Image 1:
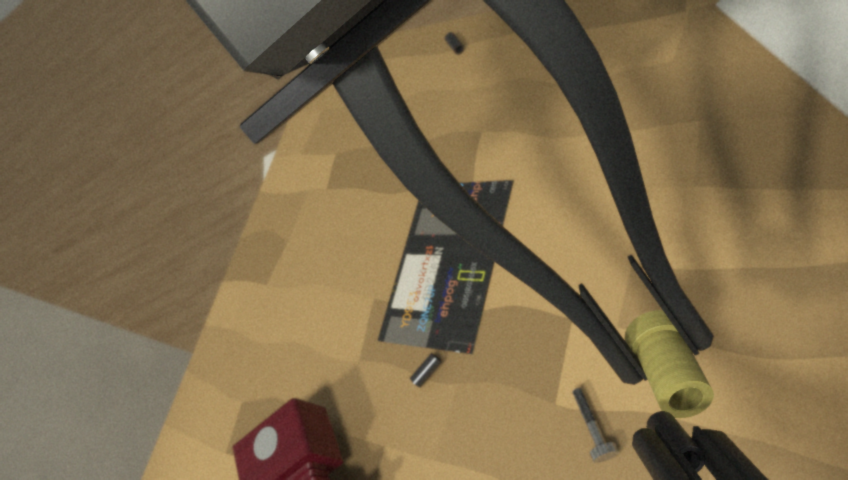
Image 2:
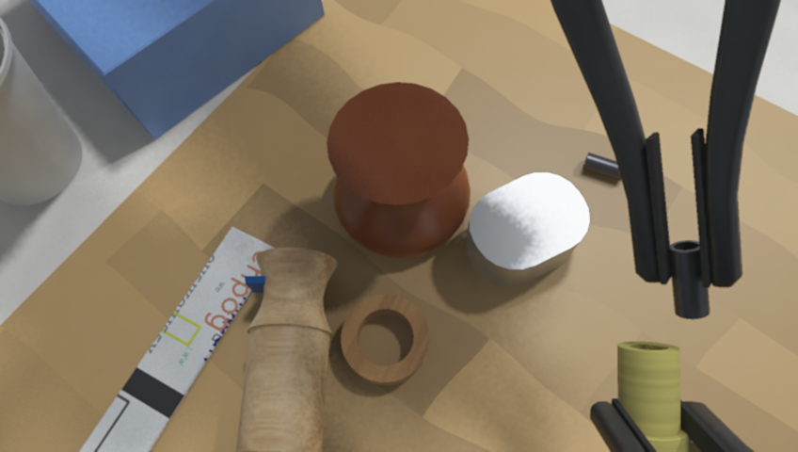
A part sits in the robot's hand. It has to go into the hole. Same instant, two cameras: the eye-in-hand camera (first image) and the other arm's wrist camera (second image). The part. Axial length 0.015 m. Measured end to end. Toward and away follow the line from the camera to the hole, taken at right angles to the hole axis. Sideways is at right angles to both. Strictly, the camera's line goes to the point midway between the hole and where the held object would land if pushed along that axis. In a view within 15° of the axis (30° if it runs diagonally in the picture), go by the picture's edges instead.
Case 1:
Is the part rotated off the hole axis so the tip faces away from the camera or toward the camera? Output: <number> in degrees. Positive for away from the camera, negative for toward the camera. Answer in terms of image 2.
21

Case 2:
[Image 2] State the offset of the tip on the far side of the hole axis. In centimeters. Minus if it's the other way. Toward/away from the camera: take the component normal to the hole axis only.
-0.36

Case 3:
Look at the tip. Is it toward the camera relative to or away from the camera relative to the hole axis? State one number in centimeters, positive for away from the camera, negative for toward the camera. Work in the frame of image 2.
-0.36

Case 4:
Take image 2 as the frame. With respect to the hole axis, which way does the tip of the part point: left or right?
Right

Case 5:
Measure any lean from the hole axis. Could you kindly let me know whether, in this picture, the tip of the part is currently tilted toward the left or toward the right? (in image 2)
The tip is tilted toward the right.
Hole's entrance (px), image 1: (686, 399)
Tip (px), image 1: (661, 424)
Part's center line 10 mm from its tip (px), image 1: (679, 448)
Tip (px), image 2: (692, 311)
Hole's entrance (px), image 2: (648, 346)
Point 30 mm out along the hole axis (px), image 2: (647, 210)
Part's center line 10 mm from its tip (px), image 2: (688, 267)
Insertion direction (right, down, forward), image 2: [0.00, 1.00, -0.02]
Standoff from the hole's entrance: 0.85 cm
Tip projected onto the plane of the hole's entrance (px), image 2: (692, 352)
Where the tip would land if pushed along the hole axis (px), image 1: (648, 395)

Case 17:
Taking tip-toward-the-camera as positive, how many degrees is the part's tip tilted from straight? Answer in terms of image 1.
-19 degrees

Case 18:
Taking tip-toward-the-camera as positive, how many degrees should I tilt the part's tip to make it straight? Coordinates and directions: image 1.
19 degrees
